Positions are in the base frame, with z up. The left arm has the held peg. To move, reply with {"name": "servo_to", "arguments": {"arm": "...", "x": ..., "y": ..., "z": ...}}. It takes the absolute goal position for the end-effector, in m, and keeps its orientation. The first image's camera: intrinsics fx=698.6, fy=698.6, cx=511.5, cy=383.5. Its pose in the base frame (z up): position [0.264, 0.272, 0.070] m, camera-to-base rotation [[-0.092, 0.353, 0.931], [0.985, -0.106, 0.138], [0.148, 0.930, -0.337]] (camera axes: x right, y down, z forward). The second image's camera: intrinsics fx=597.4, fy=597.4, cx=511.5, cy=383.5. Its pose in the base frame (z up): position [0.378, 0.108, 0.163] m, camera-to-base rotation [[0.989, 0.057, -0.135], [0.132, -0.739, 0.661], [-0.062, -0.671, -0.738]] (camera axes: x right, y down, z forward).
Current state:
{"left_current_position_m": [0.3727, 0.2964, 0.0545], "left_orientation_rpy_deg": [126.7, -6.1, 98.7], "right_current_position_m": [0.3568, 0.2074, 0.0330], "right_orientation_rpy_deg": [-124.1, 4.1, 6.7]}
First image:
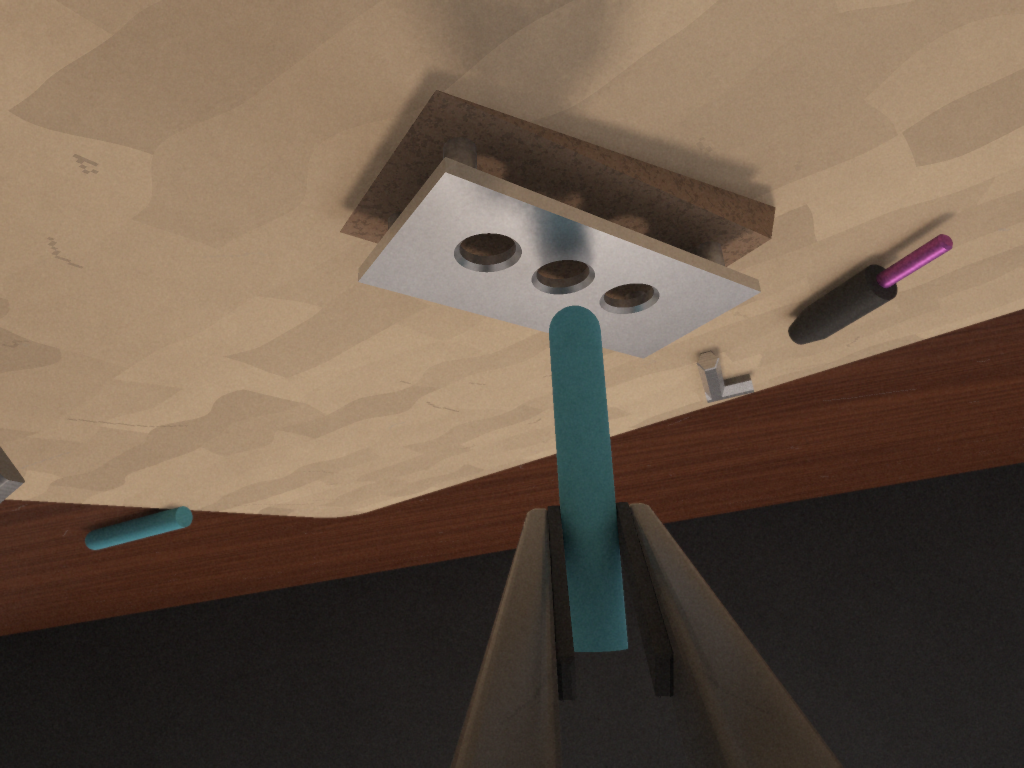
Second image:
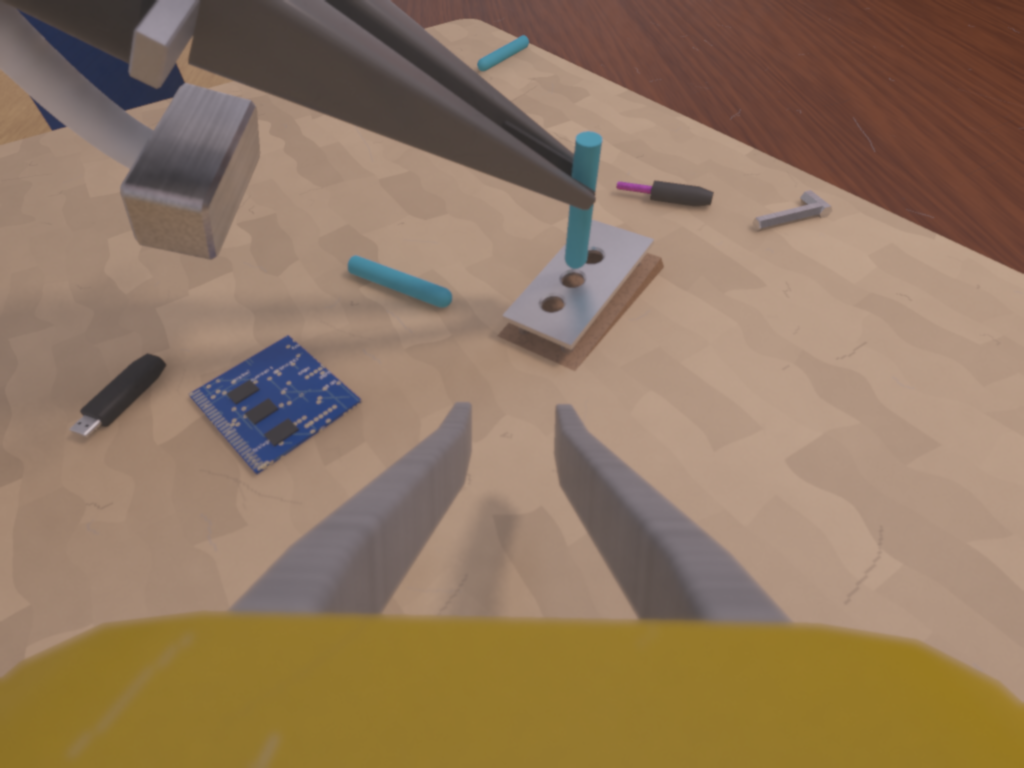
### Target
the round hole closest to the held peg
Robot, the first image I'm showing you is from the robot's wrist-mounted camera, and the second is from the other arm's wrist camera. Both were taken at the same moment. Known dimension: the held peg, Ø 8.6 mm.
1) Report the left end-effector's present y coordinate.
0.2964
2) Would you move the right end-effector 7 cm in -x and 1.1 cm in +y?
{"name": "servo_to", "arguments": {"arm": "right", "x": 0.2868, "y": 0.2184, "z": 0.0330}}
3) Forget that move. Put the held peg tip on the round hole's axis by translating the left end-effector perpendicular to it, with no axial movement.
{"name": "servo_to", "arguments": {"arm": "left", "x": 0.3718, "y": 0.2950, "z": 0.0543}}
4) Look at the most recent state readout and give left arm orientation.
[126.7, -6.1, 98.7]
